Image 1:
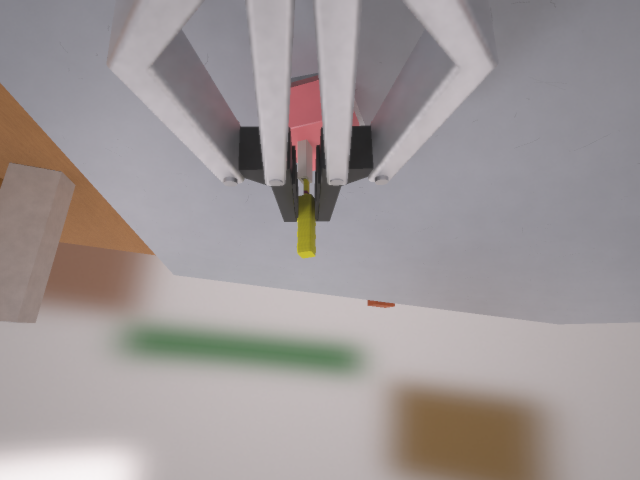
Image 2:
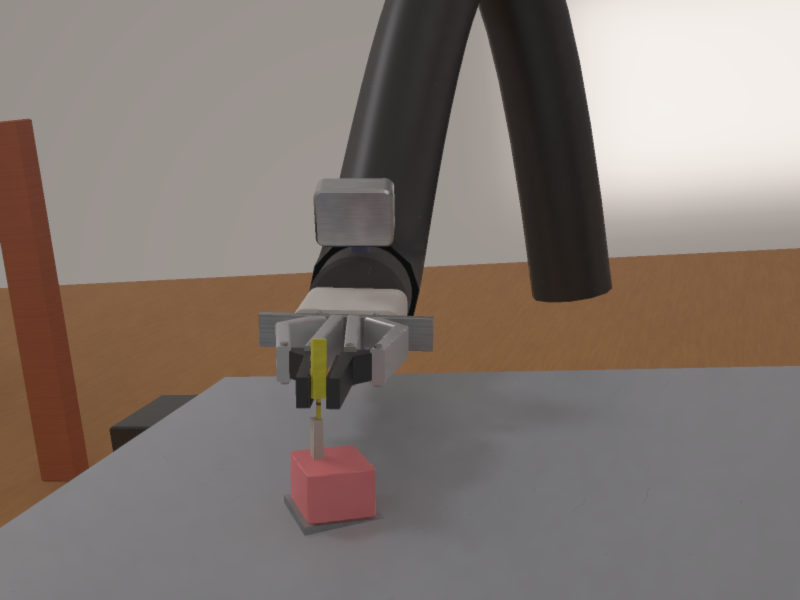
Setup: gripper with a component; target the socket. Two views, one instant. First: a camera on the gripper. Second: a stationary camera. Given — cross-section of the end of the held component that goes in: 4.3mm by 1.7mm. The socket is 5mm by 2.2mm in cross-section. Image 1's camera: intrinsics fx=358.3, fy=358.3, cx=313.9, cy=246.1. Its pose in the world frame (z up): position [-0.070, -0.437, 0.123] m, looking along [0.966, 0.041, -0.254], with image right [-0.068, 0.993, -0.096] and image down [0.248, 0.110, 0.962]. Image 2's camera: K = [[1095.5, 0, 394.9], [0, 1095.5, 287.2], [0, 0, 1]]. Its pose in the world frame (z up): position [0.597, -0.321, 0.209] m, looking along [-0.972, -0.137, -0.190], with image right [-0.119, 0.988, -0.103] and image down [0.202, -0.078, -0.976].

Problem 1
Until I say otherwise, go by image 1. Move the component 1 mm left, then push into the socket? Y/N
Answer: No. Tilt the component's tail end 8° away from the camera, pivoting on its leading end. Then make that move, and slide it straight in.
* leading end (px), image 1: (306, 181)
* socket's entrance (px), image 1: (304, 180)
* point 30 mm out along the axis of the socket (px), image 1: (304, 238)
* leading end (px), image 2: (318, 418)
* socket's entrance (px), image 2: (316, 418)
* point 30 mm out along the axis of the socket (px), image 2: (315, 359)
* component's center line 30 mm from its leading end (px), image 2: (318, 357)
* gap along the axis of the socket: 0 mm
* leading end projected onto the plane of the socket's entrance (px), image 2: (318, 419)
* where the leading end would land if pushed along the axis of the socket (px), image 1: (306, 180)
